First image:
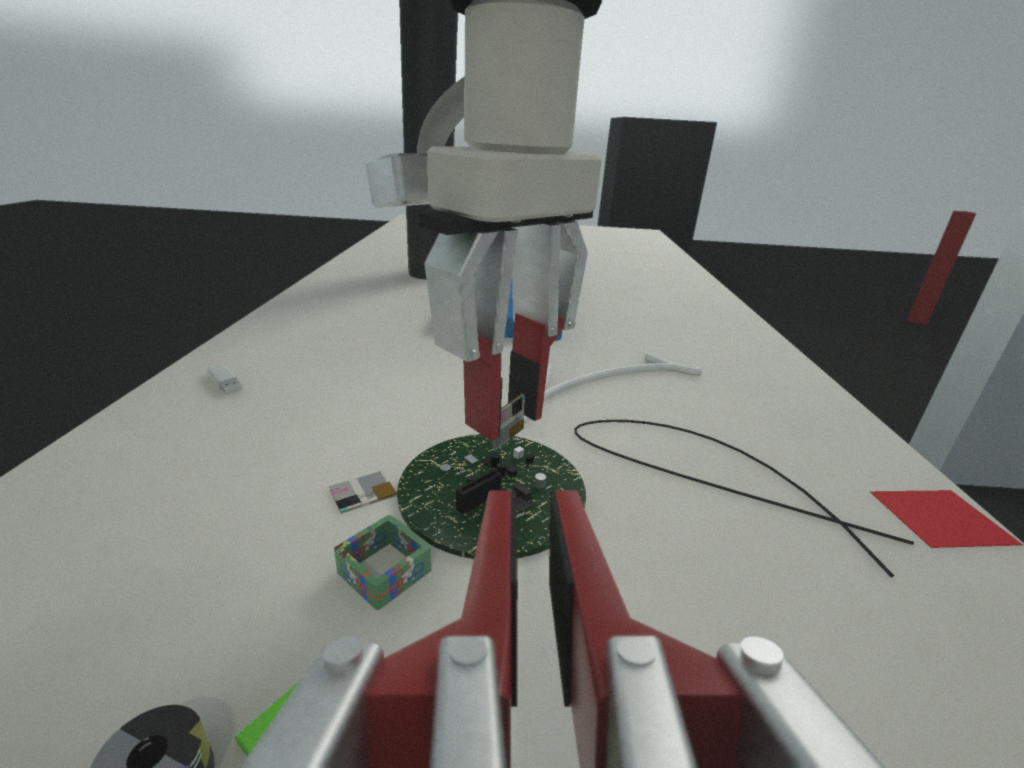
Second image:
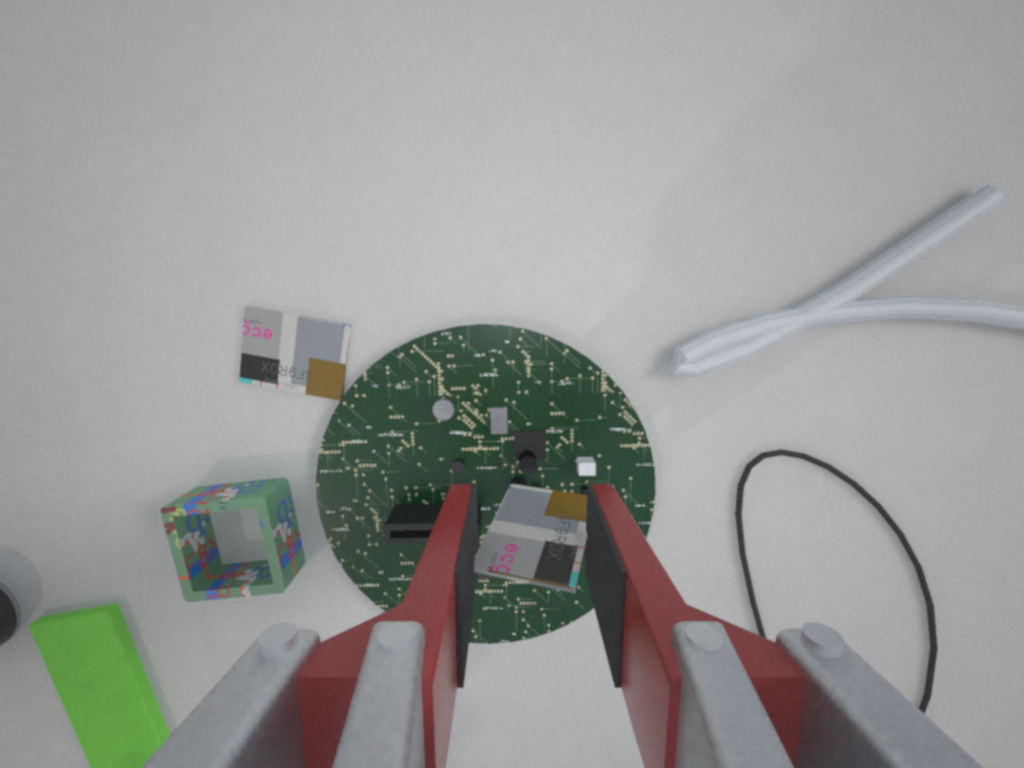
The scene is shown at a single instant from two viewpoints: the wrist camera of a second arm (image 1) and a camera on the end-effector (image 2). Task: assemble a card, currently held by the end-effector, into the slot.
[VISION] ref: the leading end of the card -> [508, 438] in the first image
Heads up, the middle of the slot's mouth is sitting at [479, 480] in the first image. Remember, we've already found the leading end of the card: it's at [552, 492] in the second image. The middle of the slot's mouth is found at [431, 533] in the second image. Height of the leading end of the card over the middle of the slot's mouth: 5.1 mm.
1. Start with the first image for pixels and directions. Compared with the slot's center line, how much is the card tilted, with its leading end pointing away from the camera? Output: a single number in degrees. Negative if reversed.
+21
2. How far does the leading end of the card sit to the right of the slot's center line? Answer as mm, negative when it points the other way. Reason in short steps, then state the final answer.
Leading end at [508, 438], slot at [479, 480]
Gap along the axis ≈ 5.1 mm
Pushed straight in, it lands at [507, 445]
Its miss has a component of 26.8 px to the right
Scale that way ≈ 1.73 px/mm
Offset = 26.8 / 1.73 = 15.5 mm
=> +15.5
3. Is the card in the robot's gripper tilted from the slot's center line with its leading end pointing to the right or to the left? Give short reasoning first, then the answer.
Leading end at [508, 438]
30 mm back along its center line: [507, 407]
If it were straight, that would be at [510, 395]
The difference has a component of 2.9 px to the left
At about 1.76 px/mm, that's 2.9 / 1.76 = 1.6 mm
Its rear end leans asin(1.6 / 30) = 3° that way, so its leading end points to the right
=> Right
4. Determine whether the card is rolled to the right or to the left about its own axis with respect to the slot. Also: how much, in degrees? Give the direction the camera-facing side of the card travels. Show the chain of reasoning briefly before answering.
Across its leading end, its midline runs from [493, 450] to [522, 428]
Matched to the slot, that would run from [493, 450] to [522, 427]
So it's rolled about 1° to the left
=> Left, 1°
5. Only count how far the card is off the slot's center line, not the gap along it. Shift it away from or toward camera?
Toward
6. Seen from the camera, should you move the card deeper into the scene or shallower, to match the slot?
Shallower
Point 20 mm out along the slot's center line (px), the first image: [480, 450]
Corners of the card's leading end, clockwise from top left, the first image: [492, 449], [521, 427], [523, 429], [494, 451]
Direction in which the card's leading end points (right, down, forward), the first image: [0.01, 0.67, 0.75]
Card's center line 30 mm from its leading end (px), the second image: [524, 572]
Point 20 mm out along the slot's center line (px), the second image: [418, 572]
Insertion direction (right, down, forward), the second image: [0.00, -0.19, 0.98]
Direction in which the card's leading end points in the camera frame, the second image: [0.29, -0.40, 0.87]
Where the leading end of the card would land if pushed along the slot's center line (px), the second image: [551, 485]
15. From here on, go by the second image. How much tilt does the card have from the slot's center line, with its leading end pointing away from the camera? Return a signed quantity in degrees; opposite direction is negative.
-15
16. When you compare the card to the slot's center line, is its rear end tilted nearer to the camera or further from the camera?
Further
